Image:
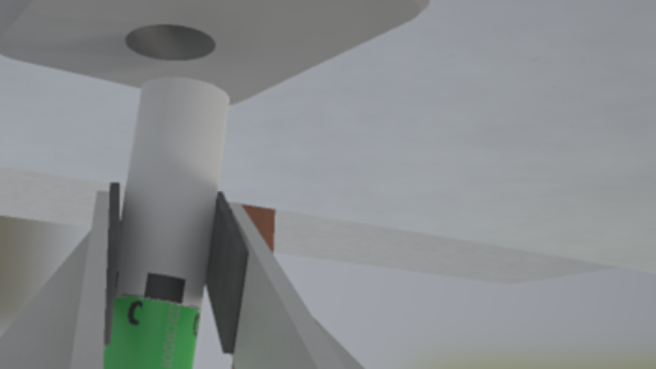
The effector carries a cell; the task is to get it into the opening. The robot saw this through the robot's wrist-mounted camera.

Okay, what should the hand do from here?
Swing the cell's back end 4° right, pivoting on its tip. Shift the cell 4 mm left. Then guide it straight in.
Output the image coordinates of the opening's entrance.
[170, 43]
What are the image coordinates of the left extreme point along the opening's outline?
[124, 40]
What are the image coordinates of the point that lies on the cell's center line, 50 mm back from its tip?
[150, 333]
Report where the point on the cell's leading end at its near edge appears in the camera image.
[187, 75]
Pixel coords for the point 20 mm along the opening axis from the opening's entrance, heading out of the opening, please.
[164, 133]
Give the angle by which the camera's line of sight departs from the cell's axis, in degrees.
68°
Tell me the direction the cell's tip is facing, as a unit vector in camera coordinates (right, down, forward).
[0.15, -0.97, 0.20]
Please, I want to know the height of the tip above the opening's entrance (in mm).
11 mm
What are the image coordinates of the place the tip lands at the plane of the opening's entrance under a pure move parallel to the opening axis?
[188, 44]
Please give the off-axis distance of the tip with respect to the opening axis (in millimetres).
4 mm
